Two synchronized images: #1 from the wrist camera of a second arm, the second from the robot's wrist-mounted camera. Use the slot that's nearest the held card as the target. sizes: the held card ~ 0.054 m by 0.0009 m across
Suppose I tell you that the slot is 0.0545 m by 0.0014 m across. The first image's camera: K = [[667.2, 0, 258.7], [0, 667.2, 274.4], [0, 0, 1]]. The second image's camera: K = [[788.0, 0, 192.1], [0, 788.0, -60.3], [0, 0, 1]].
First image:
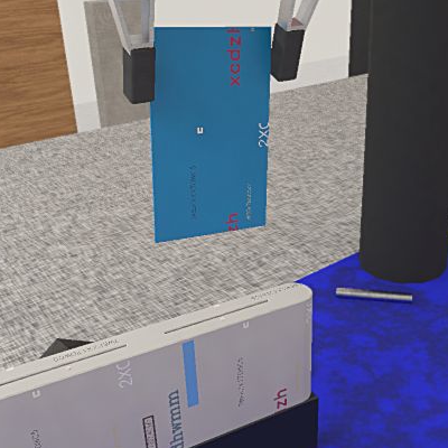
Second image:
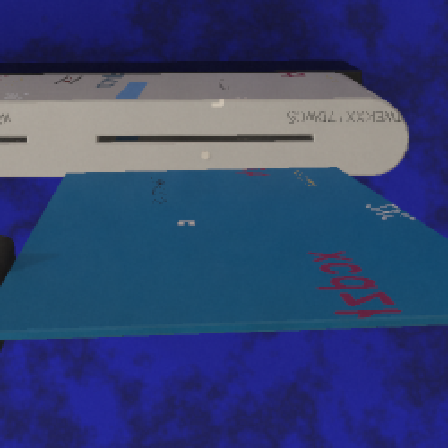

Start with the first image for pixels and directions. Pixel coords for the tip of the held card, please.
[212, 233]
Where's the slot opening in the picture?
[218, 315]
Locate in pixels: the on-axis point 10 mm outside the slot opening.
[217, 297]
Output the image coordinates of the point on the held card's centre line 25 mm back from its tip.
[212, 178]
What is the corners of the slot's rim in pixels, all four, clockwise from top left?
[166, 331], [266, 299], [267, 301], [167, 332]
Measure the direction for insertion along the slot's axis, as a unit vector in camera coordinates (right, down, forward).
[0.02, 0.88, 0.48]
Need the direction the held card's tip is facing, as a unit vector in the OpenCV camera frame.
[-0.03, 0.92, 0.39]
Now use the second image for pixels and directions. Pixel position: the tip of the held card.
[202, 172]
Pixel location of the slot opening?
[205, 139]
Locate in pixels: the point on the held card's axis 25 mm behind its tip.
[214, 196]
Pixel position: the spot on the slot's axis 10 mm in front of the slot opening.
[204, 146]
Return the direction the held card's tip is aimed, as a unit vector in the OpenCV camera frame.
[-0.06, 0.13, 0.99]
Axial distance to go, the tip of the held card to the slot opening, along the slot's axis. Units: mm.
42 mm
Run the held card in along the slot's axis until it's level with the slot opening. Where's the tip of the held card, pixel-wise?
[204, 134]
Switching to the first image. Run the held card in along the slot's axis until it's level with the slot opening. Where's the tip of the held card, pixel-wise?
[217, 314]
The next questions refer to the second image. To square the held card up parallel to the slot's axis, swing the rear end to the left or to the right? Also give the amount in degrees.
Left, 5°
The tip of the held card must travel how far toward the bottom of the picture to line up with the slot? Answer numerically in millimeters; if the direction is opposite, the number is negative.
1
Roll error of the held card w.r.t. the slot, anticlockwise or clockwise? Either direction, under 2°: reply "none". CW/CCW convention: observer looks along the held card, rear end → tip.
none
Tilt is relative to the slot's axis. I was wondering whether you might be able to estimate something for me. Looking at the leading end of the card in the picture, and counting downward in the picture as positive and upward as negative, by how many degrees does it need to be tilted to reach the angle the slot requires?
-4°
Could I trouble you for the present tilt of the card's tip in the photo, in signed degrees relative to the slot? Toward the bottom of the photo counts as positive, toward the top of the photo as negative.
+4°
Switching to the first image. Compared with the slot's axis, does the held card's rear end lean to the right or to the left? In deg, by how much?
Right, 3°
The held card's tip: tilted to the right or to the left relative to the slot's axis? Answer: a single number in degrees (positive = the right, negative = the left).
-3
